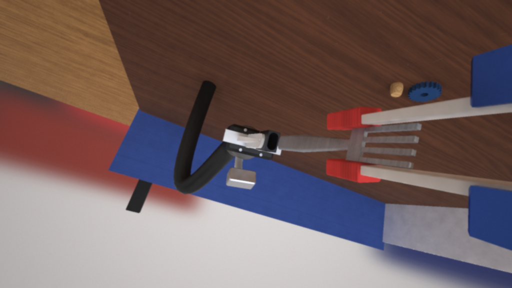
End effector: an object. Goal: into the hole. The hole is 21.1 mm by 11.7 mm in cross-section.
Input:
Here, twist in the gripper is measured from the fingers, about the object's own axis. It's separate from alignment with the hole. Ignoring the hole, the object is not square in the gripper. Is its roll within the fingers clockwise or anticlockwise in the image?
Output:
Clockwise
